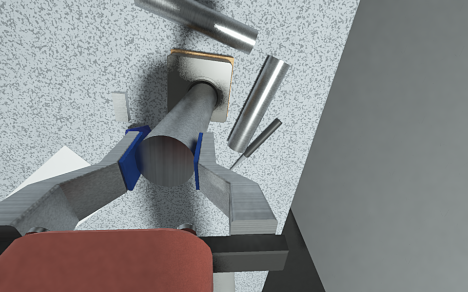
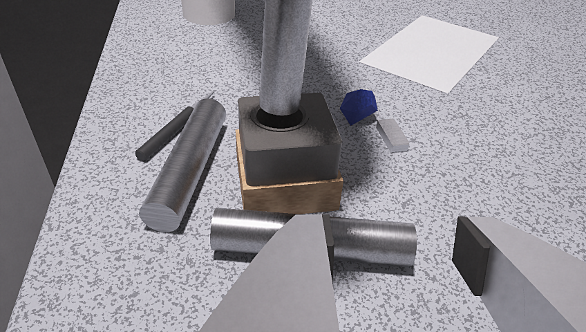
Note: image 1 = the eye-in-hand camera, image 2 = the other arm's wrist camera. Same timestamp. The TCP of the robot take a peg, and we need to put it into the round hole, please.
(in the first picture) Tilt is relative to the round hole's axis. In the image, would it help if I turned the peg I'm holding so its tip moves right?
No

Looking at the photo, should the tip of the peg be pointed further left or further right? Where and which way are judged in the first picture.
It should be pointed further left.

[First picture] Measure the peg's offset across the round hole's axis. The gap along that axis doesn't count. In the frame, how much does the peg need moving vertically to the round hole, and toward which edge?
1.6 mm, toward the bottom edge

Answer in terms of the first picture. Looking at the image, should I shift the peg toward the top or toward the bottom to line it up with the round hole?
Shift it toward the bottom of the image.
